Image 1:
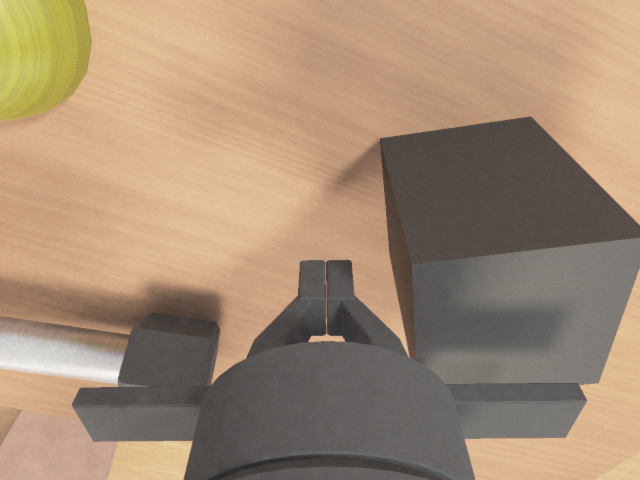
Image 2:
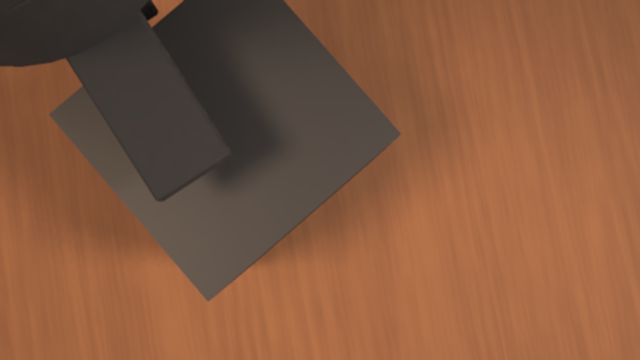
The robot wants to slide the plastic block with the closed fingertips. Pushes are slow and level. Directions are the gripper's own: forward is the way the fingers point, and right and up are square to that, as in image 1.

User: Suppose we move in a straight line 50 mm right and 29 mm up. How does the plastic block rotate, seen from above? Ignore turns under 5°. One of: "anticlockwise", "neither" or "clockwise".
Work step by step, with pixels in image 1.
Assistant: The push goes from (325, 278) to (480, 207).
In image 1, it goes mostly right.
The center of mass is at (478, 248). Projected to the push's height, it's at (481, 256).
The push's line passes above the center of mass.
Pushing right, above the center of mass, turns it clockwise.
Answer: clockwise

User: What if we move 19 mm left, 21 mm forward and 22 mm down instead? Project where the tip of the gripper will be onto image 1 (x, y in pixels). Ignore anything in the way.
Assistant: (282, 284)

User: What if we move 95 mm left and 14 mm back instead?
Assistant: (46, 309)

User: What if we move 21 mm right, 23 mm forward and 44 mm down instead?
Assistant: (371, 315)

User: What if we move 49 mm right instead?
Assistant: (461, 276)

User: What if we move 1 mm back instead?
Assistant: (325, 279)

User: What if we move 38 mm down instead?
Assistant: (326, 347)
